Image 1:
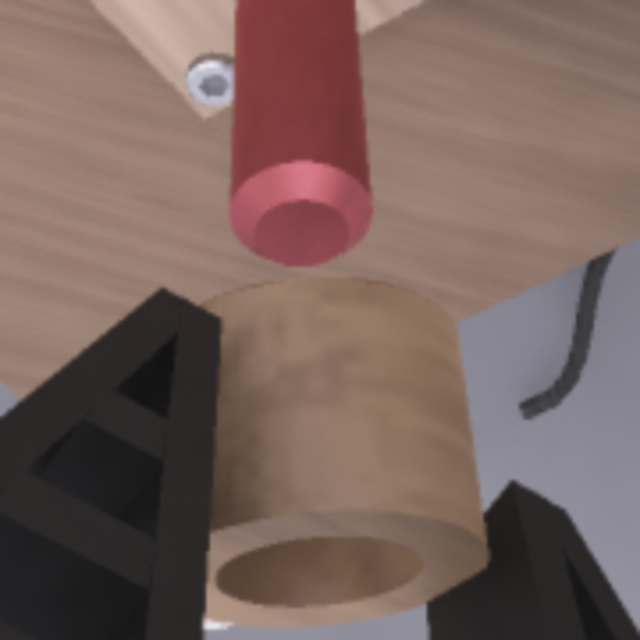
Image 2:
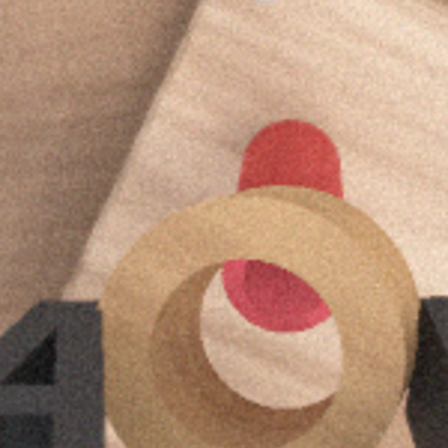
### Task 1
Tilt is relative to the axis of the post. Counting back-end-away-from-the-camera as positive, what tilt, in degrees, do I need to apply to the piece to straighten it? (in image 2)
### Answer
11.4 degrees
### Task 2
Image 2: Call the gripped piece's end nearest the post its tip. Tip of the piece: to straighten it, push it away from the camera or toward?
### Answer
Toward
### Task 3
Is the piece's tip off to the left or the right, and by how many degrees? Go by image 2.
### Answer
The right, 9.8°
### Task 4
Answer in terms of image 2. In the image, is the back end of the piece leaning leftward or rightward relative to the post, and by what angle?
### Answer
Leftward, 9.8°
